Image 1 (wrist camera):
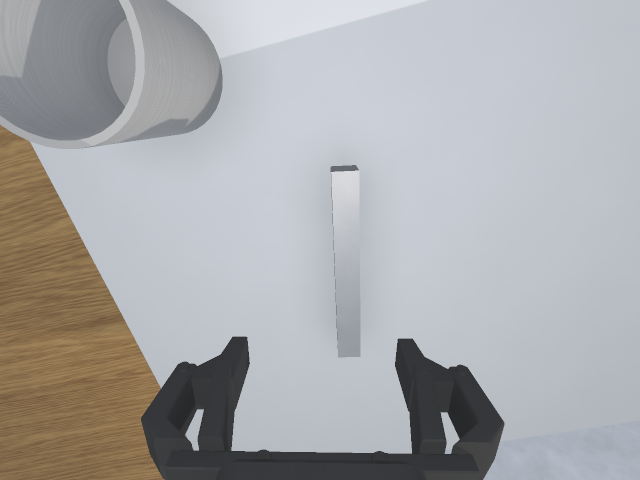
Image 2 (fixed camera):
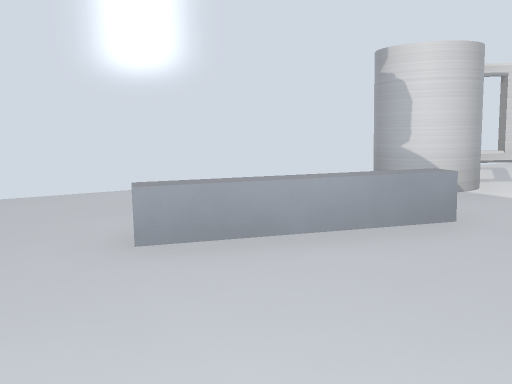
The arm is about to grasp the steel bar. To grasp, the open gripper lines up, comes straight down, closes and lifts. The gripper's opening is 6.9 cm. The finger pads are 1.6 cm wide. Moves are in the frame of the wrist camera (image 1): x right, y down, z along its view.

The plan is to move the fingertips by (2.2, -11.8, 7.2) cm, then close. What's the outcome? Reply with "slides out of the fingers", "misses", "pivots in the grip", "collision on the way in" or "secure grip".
misses

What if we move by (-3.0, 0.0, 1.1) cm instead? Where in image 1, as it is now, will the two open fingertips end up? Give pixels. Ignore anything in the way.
(192, 343) and (330, 345)

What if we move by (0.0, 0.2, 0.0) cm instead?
(247, 354) and (395, 356)

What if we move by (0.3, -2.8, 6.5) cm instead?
(273, 276) and (377, 277)

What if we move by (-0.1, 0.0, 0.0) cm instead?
(247, 350) and (394, 352)
